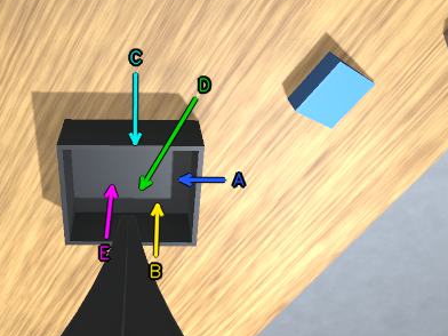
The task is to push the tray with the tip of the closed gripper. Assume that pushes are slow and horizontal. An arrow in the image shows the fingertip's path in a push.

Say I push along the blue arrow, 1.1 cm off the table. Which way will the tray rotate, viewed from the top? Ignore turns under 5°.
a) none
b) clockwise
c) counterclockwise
a
